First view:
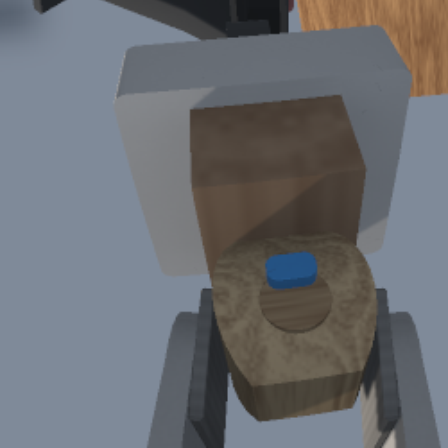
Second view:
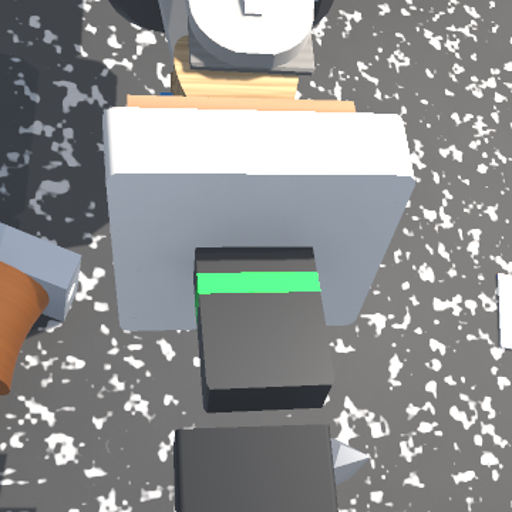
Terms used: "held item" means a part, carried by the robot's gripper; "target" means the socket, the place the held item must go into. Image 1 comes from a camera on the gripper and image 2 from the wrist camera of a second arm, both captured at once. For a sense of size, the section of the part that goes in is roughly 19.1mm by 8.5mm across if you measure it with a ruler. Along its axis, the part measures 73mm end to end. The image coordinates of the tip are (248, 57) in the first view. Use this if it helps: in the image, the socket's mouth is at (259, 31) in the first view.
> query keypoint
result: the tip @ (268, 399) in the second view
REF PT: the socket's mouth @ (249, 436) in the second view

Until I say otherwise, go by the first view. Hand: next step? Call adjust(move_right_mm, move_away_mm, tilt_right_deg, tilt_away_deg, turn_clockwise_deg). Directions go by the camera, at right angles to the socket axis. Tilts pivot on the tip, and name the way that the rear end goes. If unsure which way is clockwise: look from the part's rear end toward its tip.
adjust(1.7, -3.3, -9, 2, -1)
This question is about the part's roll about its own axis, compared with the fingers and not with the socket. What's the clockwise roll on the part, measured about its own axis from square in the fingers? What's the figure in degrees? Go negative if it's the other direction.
0
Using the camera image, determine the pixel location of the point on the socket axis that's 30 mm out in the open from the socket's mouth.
(250, 129)
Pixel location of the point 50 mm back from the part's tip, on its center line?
(281, 257)
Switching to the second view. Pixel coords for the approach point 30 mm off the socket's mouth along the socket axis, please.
(237, 257)
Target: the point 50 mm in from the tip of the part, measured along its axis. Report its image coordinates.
(238, 151)
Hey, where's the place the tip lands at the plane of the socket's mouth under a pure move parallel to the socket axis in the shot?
(271, 432)
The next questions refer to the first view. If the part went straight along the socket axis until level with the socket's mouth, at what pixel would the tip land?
(250, 42)
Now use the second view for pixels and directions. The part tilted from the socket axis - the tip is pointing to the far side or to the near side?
near side
